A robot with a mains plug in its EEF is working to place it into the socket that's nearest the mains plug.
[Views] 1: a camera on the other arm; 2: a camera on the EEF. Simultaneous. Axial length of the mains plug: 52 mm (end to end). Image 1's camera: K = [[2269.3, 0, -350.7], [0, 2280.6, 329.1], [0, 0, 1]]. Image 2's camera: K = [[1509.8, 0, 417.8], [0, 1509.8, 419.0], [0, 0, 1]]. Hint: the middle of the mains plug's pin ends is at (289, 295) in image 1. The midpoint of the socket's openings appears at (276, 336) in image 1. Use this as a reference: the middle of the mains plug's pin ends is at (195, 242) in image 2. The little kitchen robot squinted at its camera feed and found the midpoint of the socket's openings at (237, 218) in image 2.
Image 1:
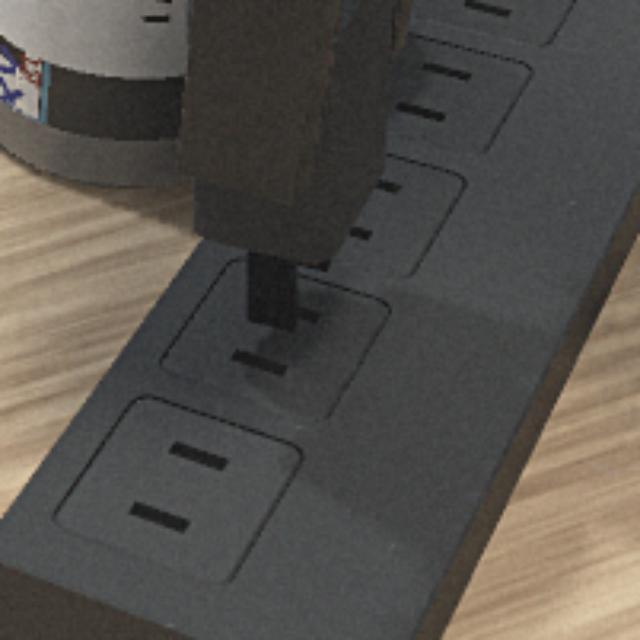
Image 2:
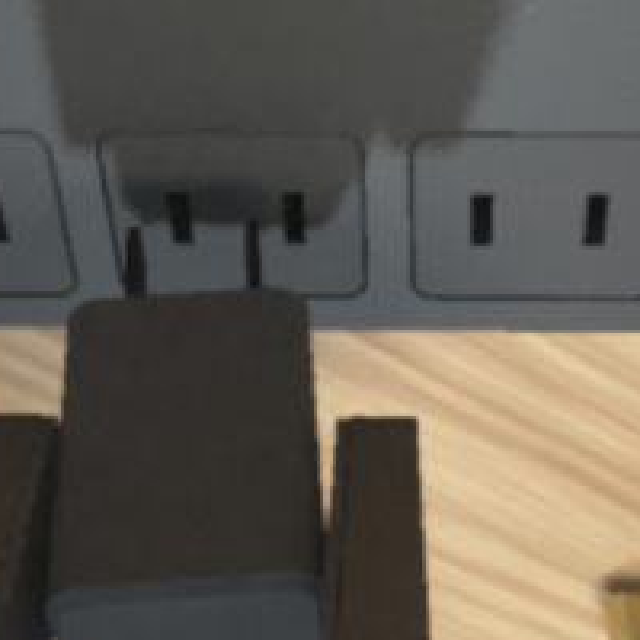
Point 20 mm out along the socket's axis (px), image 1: (295, 215)
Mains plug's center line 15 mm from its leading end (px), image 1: (289, 208)
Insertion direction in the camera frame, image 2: [0.01, -0.70, 0.71]
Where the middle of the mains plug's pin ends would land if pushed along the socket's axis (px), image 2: (199, 220)
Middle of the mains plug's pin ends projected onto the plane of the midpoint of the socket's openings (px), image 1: (285, 318)
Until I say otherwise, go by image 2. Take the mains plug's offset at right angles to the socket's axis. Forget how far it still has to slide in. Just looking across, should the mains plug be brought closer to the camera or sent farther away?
closer
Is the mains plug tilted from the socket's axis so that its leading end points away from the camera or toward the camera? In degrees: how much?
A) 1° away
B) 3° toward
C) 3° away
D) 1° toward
B
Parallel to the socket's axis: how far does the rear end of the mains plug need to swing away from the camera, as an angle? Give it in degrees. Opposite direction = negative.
-3
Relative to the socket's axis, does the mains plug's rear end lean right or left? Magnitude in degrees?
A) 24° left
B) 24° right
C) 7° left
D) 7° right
D
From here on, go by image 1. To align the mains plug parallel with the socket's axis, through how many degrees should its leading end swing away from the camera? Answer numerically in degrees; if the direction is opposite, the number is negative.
-5
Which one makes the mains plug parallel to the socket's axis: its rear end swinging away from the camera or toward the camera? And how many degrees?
Away, 5°
